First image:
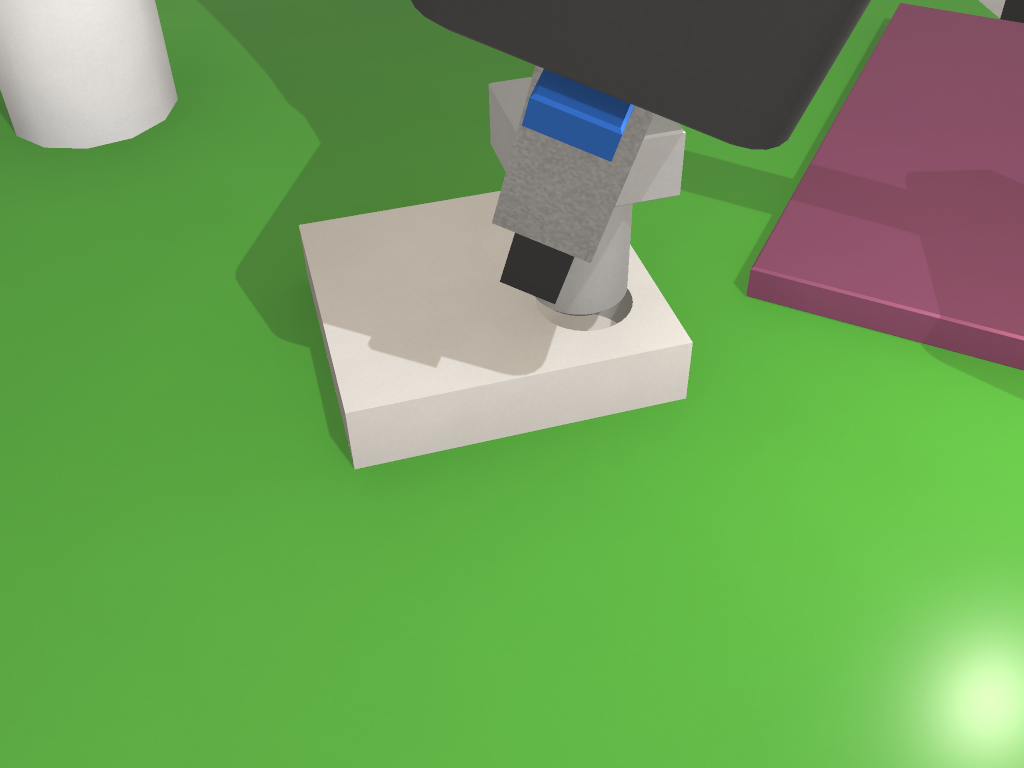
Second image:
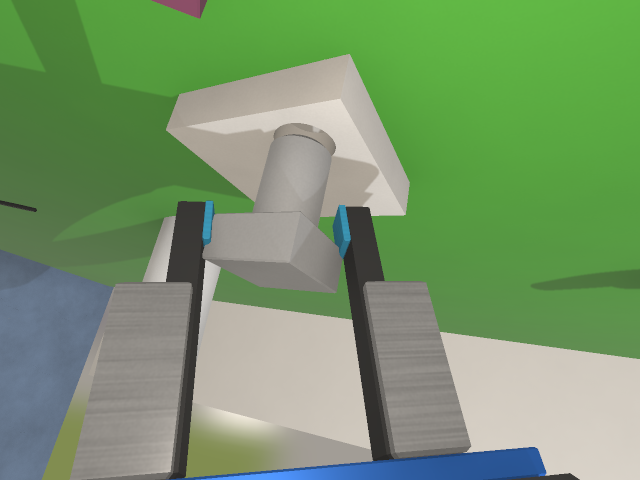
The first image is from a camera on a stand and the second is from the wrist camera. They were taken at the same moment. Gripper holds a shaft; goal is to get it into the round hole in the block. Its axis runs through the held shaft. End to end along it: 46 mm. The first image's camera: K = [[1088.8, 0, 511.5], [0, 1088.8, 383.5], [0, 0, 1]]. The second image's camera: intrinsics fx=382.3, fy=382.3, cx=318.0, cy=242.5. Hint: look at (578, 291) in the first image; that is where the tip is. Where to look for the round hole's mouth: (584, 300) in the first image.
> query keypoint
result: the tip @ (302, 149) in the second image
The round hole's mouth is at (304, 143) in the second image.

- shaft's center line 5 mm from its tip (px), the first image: (579, 273)
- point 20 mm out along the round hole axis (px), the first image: (586, 225)
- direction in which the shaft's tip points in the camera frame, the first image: [0.02, 0.74, 0.67]
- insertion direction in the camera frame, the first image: [0.02, 0.74, 0.67]
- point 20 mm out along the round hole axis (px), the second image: (292, 195)
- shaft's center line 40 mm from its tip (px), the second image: (276, 258)
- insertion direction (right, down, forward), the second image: [0.19, -0.93, 0.32]
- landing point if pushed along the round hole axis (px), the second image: (303, 145)
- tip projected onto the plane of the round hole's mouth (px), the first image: (578, 298)

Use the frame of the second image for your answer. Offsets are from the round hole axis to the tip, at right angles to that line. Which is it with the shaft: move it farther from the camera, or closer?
Move it closer to the camera, 1.5 mm.

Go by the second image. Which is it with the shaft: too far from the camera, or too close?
Too far from the camera, 1.5 mm.

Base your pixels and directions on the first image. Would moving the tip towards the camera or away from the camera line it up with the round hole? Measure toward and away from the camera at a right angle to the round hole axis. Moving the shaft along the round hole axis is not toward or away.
towards
